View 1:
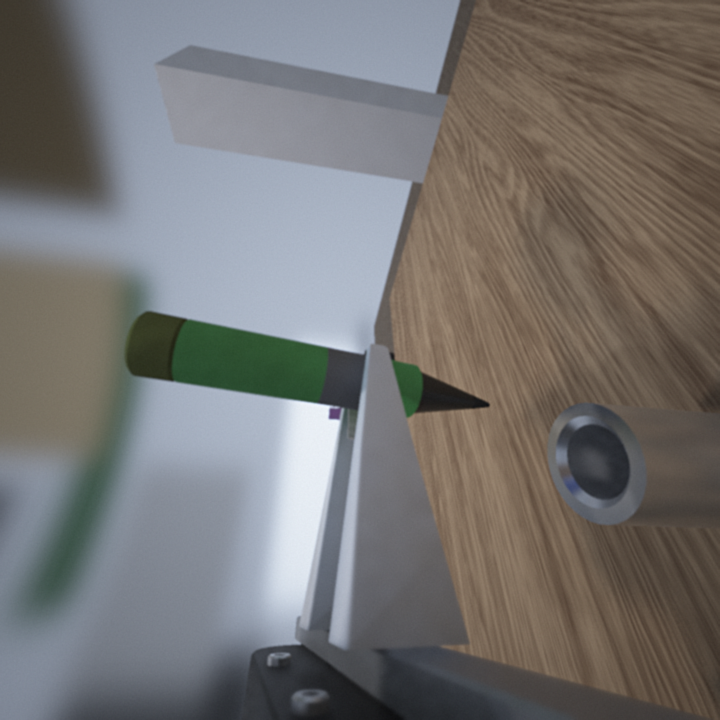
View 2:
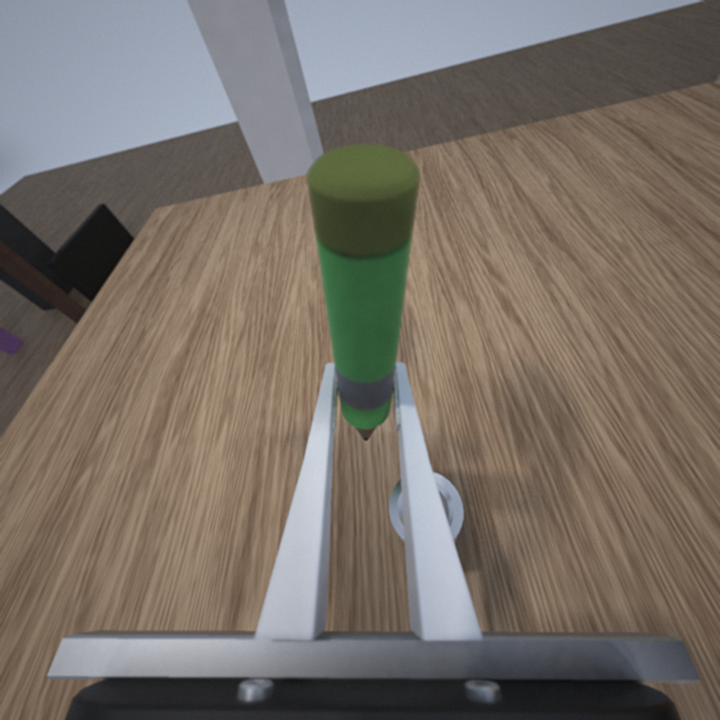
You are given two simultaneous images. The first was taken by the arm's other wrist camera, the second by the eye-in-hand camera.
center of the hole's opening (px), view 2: (425, 507)
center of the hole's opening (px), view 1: (588, 460)
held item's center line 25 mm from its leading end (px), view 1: (421, 393)
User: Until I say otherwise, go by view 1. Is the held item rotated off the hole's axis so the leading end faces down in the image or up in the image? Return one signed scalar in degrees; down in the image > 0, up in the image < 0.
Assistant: +4
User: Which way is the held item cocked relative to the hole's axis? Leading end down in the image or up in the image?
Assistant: down
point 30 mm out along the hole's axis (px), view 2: (422, 487)
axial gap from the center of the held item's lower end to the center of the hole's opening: 8.7 mm
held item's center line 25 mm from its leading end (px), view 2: (365, 411)
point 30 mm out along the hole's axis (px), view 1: (470, 453)
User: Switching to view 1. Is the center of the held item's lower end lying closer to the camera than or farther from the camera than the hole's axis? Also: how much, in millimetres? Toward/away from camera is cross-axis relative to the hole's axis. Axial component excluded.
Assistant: 30.1 mm farther
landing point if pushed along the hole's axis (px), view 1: (512, 406)
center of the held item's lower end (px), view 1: (488, 405)
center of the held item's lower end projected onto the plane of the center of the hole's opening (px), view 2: (369, 446)
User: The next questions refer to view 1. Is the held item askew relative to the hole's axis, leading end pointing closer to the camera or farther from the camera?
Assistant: farther
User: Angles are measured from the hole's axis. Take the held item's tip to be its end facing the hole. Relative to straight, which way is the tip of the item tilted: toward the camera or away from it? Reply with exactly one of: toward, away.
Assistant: away
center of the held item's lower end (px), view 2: (365, 439)
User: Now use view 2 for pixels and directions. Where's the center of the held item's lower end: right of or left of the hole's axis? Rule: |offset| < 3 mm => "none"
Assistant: left
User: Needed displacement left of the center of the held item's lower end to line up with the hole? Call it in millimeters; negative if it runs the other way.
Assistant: -13.3
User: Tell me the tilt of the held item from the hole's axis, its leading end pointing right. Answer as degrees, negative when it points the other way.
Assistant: -9
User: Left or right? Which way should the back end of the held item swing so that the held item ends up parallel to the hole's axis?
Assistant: left
